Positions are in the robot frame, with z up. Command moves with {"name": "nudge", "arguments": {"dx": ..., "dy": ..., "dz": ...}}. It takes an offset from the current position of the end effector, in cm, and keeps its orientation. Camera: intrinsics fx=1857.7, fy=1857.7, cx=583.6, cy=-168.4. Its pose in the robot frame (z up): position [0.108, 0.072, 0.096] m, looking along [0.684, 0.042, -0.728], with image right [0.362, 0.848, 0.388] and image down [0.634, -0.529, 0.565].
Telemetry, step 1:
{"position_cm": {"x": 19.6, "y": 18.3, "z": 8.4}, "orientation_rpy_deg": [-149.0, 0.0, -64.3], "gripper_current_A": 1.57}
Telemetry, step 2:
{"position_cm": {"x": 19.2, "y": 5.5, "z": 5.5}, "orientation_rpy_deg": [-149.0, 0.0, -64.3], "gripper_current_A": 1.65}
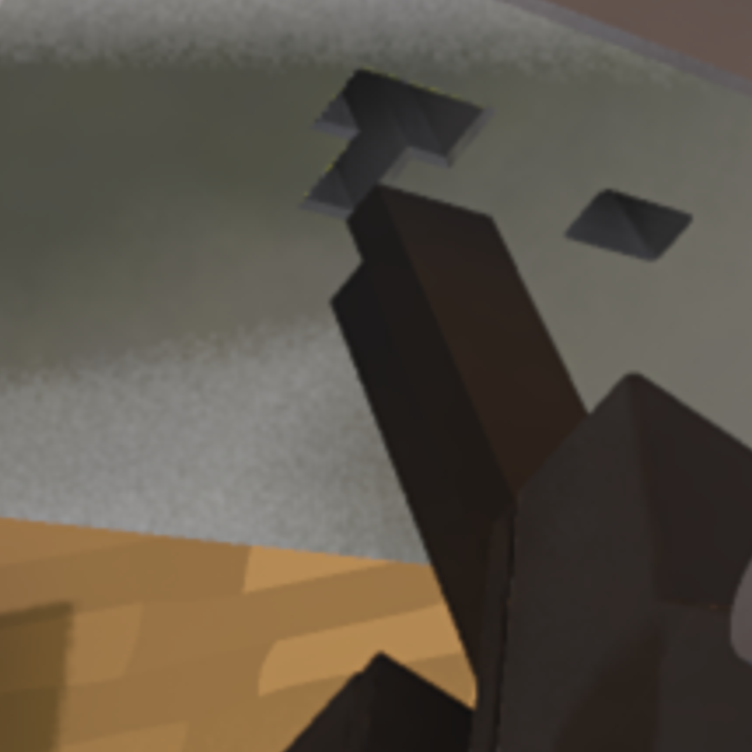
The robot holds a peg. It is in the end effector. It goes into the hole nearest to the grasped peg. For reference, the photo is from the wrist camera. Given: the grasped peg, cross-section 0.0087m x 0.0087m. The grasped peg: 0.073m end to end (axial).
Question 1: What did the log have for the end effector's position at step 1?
{"x": 19.6, "y": 18.3, "z": 8.4}
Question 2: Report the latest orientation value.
[-149.0, 0.0, -64.3]
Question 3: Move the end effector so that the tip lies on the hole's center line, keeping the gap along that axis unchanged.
{"name": "nudge", "arguments": {"dx": 0.0, "dy": 0.2, "dz": 0.0}}
